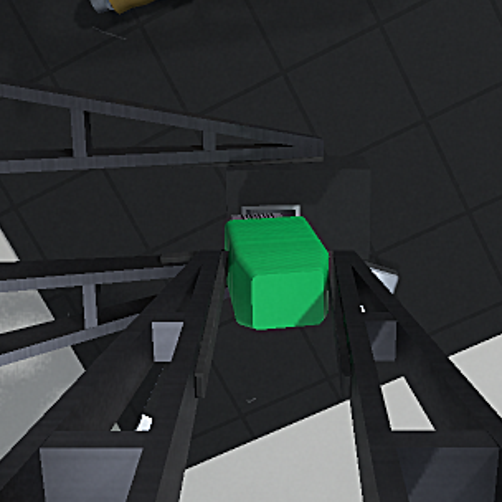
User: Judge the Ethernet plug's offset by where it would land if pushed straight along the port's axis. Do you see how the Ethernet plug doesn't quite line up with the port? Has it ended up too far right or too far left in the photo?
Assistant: It's ended up too far left.
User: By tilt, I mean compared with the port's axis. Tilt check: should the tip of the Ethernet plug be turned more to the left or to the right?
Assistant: right
